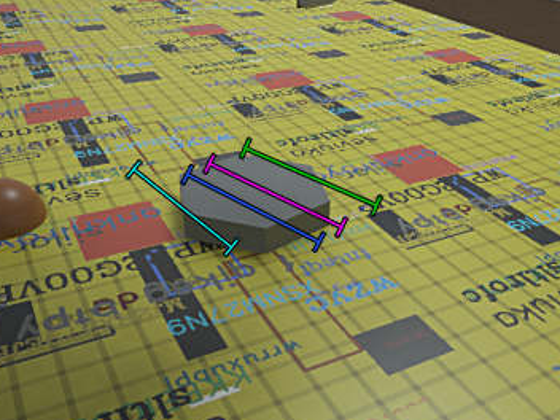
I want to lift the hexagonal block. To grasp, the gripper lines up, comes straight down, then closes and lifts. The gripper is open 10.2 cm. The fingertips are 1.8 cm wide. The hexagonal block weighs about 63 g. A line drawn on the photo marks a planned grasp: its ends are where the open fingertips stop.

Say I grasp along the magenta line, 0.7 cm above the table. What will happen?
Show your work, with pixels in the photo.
Open fingertips: [209, 163] and [341, 227]
Way in: clear.
The fingers overlap it by 0.7 cm from their tips.
Width at the pads: 7.5 cm
Once gripped, the pads press on it head-on.
Weight: about 63 g
Center of mass: [252, 199], 1.2 cm horizontally from the middle of where it's gripped
The pads can hold that.
Answer: It's held firmly, and lifts cleanly.
